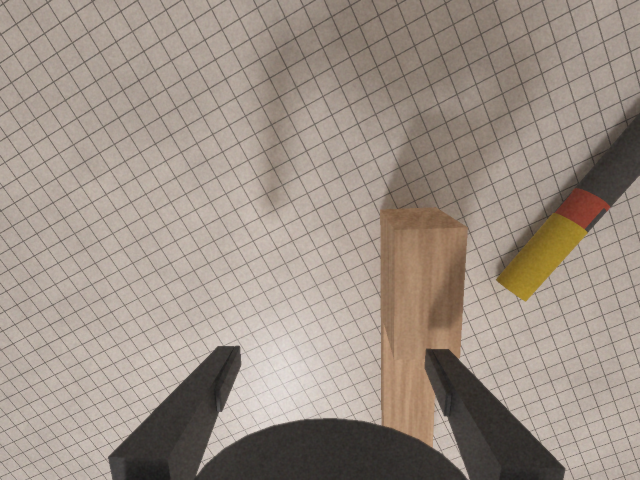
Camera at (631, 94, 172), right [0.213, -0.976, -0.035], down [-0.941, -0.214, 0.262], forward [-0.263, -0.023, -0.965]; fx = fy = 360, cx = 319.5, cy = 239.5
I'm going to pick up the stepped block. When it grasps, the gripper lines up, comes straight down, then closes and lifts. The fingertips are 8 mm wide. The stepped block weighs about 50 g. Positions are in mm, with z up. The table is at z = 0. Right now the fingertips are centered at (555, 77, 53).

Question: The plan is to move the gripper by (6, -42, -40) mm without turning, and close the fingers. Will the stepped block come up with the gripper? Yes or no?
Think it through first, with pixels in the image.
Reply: Open fingertips: (347, 314) and (492, 316)
Their height above the table: 13 mm
Way in: clear.
The fingers overlap it by 29 mm from their tips.
Width at the pads: 26 mm
Once gripped, the pads press on it head-on.
Weight: about 50 g
Center of mass: (413, 310), 6 mm horizontally from the middle of where it's gripped
The pads can hold that.
Answer: Yes
